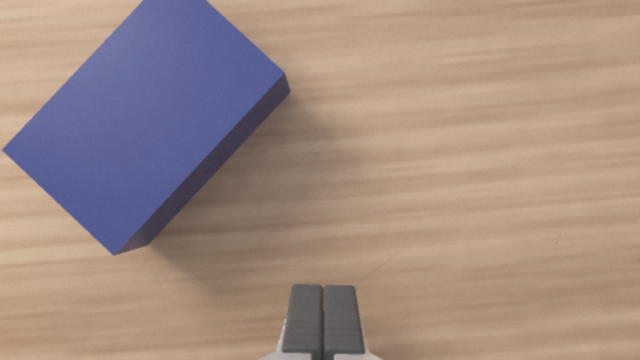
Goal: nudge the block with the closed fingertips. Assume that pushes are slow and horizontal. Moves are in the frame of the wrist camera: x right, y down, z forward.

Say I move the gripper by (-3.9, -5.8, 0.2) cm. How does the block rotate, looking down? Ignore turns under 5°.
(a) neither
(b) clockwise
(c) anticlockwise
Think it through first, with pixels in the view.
The push goes from (322, 311) to (184, 105).
In the view, it goes mostly up.
The center of mass is at (159, 118).
The push's line passes right of the center of mass.
Pushing up, right of the center of mass, turns it counterclockwise.
Answer: c

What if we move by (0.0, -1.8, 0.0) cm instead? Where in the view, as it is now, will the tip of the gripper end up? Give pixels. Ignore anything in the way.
(322, 246)
